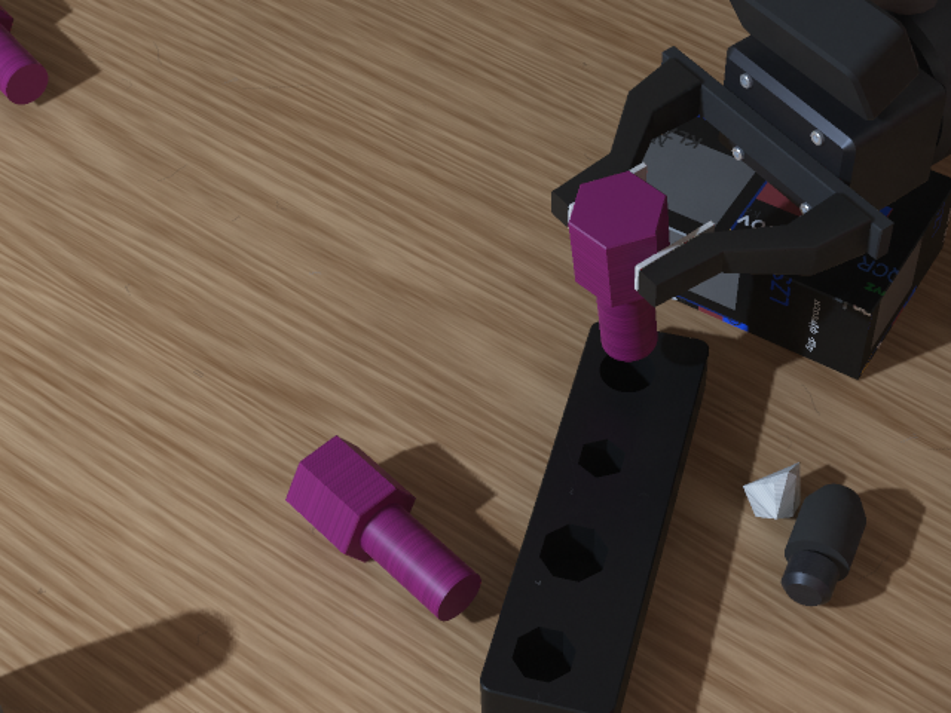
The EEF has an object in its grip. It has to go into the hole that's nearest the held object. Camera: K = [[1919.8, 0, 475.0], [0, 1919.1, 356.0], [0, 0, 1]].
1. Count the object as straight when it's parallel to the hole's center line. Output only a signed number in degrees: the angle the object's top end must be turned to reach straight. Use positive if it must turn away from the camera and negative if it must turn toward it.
4

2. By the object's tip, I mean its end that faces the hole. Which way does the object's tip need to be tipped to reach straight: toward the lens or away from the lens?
Toward the lens, by 4°.

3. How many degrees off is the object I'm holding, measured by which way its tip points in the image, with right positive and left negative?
5°
